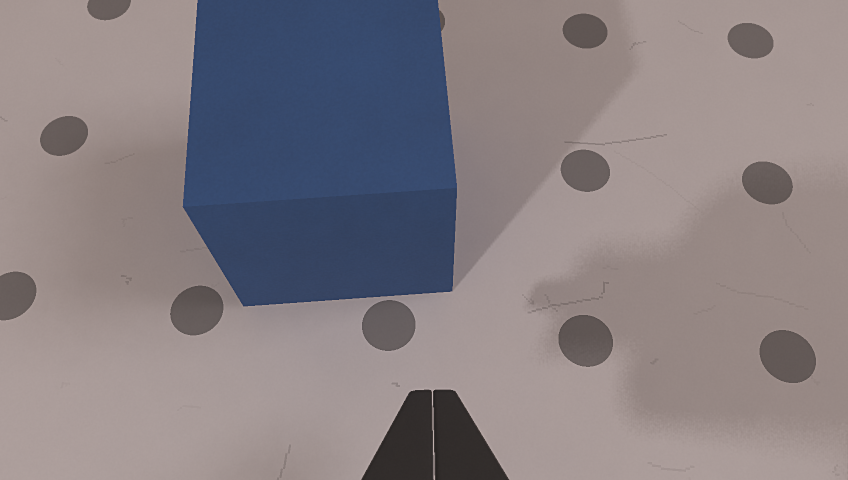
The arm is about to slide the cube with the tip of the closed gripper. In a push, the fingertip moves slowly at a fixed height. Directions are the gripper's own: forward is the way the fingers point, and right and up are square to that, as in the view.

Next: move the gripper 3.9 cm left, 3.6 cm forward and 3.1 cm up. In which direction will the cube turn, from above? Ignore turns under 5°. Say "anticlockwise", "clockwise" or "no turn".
clockwise
